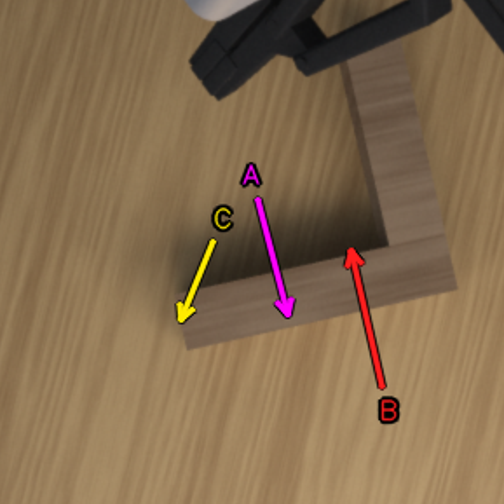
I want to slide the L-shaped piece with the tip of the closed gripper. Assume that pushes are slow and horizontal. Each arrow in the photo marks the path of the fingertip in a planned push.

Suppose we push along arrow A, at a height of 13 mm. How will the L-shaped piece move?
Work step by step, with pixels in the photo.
The push goes from (257, 199) to (288, 314).
In the photo, it goes mostly down.
The center of mass is at (346, 230).
The push's line passes left of the center of mass.
Pushing down, left of the center of mass, turns it counterclockwise.
Answer: It slides, and turns counterclockwise by about 20° (seen from above).
